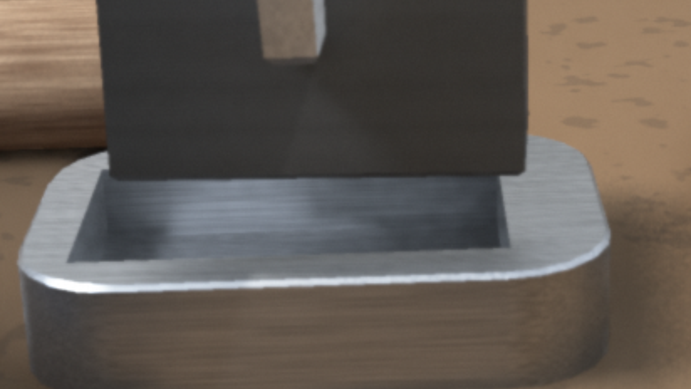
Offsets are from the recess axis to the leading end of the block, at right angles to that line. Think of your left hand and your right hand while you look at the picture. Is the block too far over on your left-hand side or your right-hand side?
It's too far over on the right-hand side.

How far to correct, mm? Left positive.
4 mm

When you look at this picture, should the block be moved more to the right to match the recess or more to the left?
left

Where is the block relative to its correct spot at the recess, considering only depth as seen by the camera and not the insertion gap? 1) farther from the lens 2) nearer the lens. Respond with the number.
2

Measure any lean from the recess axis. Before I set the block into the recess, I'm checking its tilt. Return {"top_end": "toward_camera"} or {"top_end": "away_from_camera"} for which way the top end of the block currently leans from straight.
{"top_end": "away_from_camera"}
